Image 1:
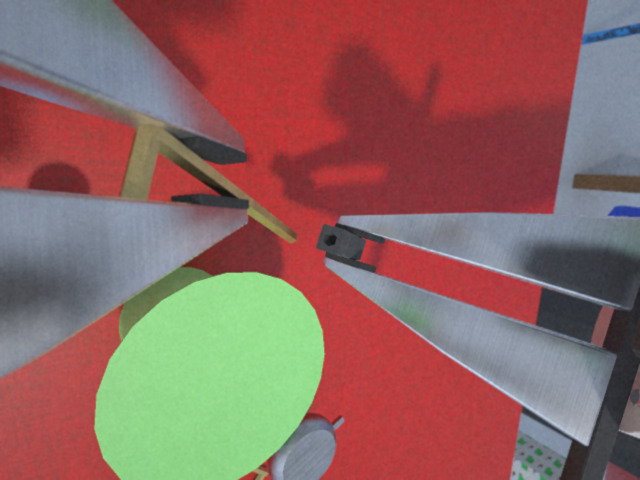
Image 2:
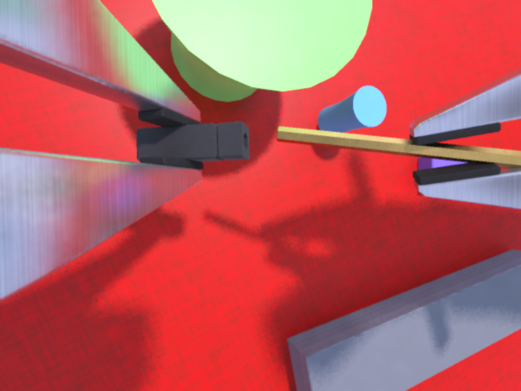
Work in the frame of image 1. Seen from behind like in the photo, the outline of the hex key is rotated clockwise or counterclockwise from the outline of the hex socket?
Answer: counterclockwise
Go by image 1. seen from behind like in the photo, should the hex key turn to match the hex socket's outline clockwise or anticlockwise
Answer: clockwise
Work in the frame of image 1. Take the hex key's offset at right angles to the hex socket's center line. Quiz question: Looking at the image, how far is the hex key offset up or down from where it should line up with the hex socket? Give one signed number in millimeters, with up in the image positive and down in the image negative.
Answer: -3.3 mm
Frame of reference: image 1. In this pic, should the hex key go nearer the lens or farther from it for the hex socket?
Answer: Nearer
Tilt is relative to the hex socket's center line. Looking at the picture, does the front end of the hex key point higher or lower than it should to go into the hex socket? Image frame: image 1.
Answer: lower
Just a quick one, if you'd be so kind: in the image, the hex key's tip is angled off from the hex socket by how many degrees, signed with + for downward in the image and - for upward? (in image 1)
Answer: +9°
